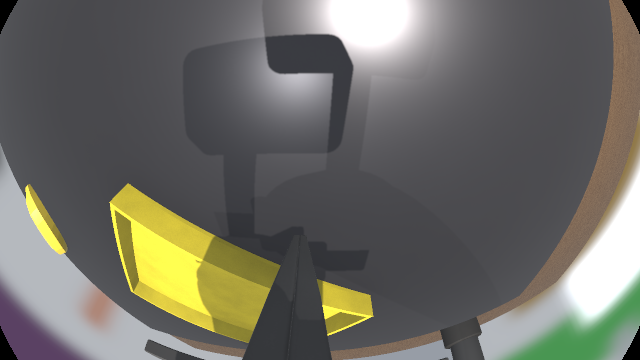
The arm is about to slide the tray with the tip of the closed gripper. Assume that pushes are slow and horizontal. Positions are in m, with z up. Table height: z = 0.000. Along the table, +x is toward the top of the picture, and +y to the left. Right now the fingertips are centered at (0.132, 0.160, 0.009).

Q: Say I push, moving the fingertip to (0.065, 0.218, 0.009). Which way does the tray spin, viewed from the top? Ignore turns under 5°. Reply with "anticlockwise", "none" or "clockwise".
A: none

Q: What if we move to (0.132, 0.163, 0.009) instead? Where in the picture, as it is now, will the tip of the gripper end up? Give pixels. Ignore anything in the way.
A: (295, 240)

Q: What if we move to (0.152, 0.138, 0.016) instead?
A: (344, 223)

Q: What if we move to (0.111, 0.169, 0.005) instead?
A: (289, 257)

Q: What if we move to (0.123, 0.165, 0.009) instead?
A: (293, 250)

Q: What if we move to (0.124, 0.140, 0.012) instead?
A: (335, 253)
